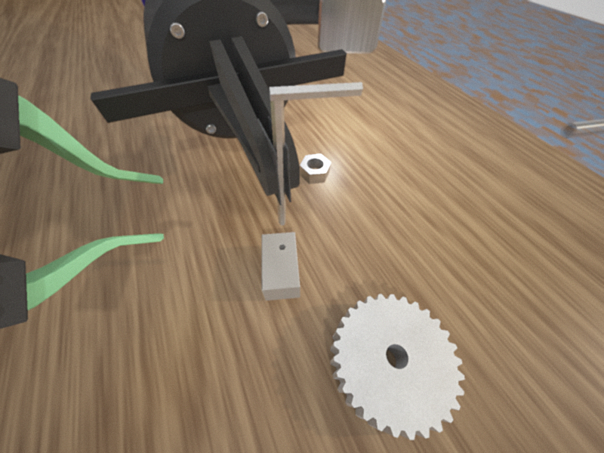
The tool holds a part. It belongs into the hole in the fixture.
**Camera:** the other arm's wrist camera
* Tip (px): (282, 222)
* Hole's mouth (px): (282, 246)
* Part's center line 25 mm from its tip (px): (280, 186)
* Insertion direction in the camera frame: [0.00, 0.56, 0.83]
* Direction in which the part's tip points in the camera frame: [-0.05, 0.50, 0.86]
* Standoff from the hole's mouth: 23 mm
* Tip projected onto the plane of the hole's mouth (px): (285, 248)
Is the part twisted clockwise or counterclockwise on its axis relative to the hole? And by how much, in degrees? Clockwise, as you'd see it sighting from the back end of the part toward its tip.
Unclear from this view: probably between 17° clockwise and 26° counterclockwise. A closer look or another angle would help.
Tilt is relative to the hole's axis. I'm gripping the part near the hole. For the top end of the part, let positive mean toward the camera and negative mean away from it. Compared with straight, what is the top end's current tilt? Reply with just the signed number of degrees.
4
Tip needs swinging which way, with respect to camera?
Toward the camera.
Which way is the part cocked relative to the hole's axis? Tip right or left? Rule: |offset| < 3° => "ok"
ok
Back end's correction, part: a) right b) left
b
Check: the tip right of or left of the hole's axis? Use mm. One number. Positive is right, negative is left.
1
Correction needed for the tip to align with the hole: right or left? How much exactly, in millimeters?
1 mm left
